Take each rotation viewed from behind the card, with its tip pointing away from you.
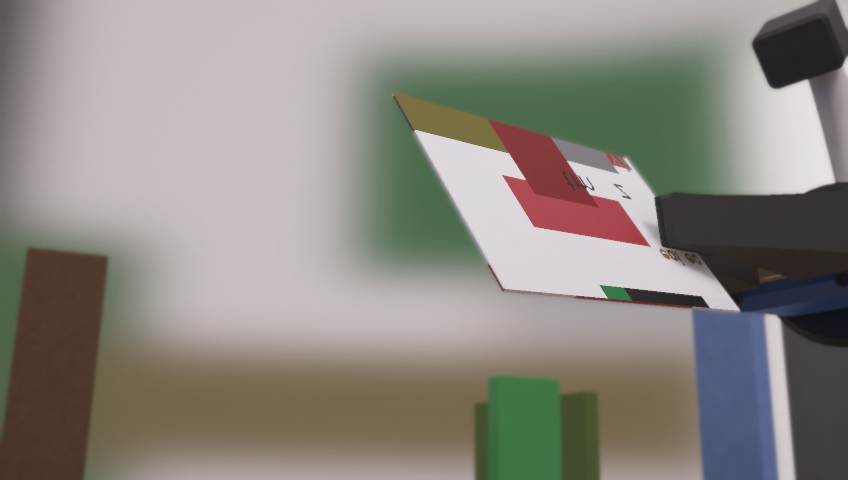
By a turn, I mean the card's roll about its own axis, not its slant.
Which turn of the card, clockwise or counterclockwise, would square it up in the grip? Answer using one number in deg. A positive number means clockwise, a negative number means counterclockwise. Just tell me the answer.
-28

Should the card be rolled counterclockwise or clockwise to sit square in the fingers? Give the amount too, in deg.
counterclockwise, 28°
